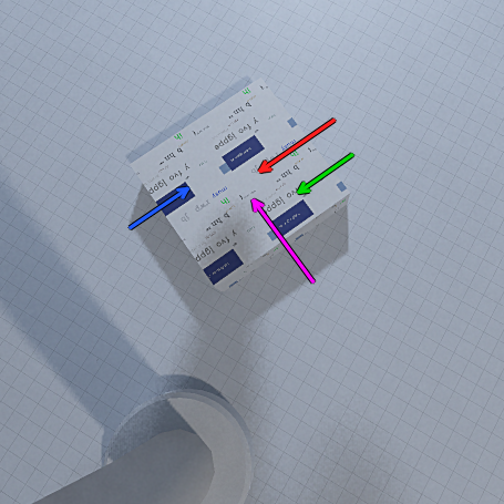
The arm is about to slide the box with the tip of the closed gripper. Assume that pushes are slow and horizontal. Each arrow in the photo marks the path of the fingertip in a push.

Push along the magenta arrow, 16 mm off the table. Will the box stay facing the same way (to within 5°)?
Yes
